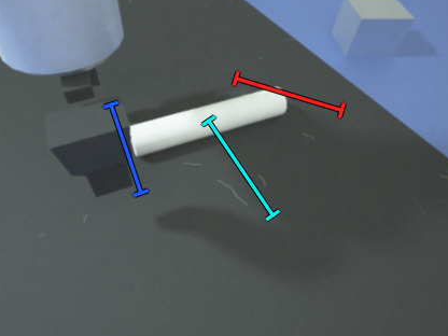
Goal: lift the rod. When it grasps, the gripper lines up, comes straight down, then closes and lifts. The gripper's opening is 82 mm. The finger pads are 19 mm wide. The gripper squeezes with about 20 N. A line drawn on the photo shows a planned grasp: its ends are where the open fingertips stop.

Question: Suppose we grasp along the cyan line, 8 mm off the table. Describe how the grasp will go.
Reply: A finger hits the rod on the way in.
